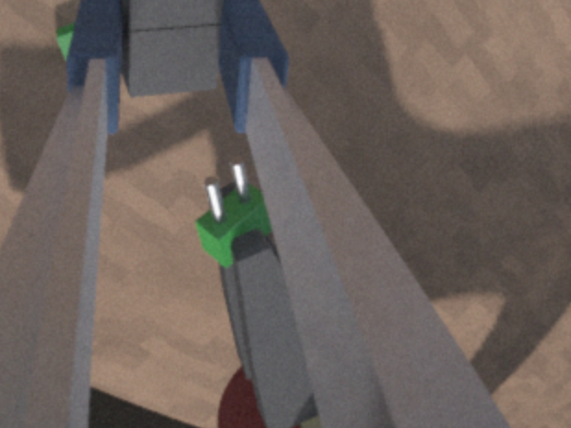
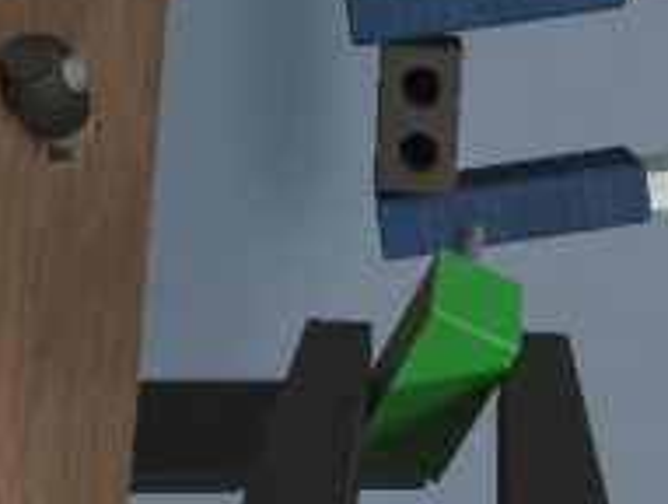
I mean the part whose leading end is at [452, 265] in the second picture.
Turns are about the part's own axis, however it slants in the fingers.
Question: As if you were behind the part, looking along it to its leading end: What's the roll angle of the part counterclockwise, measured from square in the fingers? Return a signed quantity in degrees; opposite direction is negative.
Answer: -23
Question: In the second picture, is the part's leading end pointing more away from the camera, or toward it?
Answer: away
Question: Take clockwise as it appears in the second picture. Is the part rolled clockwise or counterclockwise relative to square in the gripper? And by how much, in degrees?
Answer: 23° clockwise
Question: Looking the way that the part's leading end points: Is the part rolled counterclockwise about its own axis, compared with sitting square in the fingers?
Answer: no
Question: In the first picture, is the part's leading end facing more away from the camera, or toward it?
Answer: toward
